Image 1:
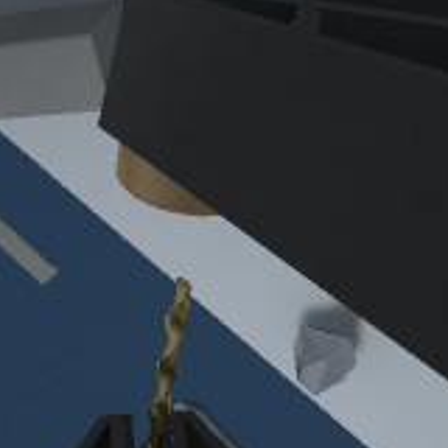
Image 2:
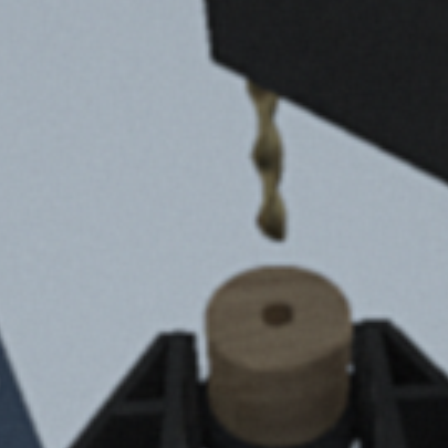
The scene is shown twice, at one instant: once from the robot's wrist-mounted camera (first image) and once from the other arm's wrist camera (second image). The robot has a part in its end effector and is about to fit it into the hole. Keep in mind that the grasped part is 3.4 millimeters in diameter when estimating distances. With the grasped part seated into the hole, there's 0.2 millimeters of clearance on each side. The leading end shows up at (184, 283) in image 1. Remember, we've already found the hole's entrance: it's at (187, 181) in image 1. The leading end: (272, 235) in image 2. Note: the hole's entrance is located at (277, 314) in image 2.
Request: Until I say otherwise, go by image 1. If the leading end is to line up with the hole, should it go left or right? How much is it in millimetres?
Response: 2 mm left
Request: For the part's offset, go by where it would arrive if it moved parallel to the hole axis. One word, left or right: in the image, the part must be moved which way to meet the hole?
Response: left
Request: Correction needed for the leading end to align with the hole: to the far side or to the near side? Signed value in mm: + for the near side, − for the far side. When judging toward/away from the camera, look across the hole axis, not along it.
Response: 0
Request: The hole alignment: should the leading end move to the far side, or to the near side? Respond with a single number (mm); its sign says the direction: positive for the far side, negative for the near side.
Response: 0
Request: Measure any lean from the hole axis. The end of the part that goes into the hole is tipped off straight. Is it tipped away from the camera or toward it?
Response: toward
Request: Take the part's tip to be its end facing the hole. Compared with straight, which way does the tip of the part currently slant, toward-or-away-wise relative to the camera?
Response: Toward the camera
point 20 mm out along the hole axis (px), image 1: (162, 320)
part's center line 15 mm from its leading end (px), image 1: (166, 371)
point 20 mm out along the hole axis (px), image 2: (276, 180)
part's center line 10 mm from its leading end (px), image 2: (267, 160)
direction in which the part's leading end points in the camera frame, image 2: [0.10, 0.62, 0.78]
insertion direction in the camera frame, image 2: [0.06, 0.62, 0.78]
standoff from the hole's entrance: 14 mm
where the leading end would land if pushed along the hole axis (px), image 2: (273, 325)
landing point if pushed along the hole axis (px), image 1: (203, 182)
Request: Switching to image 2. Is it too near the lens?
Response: Yes
